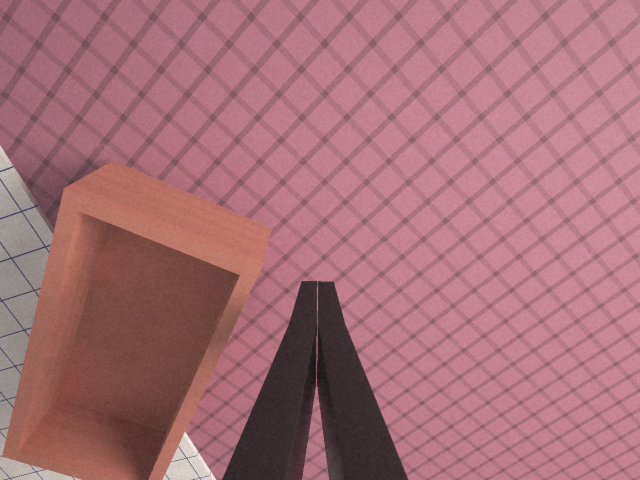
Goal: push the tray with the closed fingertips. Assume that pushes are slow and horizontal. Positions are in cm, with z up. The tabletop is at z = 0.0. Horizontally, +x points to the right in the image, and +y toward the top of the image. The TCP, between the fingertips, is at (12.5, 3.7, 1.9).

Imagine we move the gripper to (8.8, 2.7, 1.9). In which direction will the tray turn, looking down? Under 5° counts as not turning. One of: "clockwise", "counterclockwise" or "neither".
counterclockwise
